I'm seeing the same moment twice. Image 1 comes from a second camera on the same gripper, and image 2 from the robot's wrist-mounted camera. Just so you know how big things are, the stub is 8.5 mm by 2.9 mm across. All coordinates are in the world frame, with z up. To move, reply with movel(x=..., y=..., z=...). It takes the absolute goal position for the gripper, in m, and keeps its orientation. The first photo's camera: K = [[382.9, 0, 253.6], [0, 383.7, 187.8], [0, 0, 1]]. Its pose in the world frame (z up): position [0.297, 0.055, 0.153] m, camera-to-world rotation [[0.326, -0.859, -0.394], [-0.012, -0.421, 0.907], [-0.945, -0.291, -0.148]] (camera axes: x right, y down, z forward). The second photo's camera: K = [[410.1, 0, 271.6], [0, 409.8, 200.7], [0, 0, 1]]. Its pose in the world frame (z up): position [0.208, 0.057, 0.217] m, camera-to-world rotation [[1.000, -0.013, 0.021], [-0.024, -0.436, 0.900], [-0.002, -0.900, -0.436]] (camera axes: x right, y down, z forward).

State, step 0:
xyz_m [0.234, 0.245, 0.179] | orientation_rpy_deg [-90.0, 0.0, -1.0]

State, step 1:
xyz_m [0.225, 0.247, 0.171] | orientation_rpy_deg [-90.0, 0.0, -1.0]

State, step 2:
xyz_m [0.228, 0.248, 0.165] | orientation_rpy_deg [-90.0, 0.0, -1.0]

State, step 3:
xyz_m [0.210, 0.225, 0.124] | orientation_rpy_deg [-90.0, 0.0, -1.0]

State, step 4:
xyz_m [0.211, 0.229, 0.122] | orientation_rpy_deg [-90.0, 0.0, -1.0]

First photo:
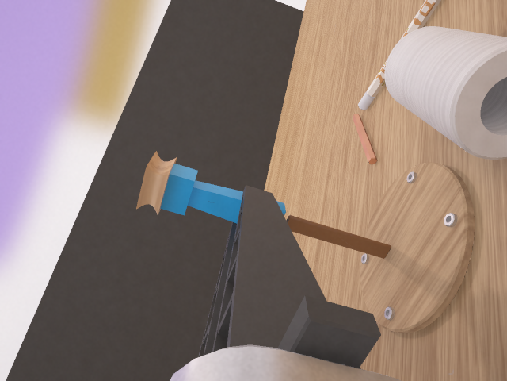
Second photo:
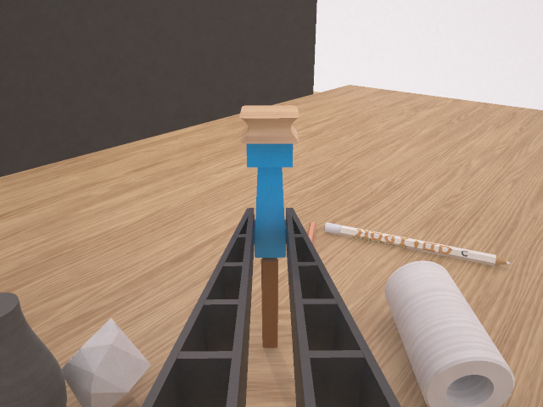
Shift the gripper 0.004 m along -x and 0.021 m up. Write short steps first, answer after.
Now at [0.211, 0.229, 0.122]
Move by [-0.004, 0.000, 0.021]
x: 0.211 - 0.004 = 0.207
y: 0.229 + 0.000 = 0.229
z: 0.122 + 0.021 = 0.143
=> movel(x=0.207, y=0.229, z=0.143)
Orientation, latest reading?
[-90.0, 0.0, -1.0]
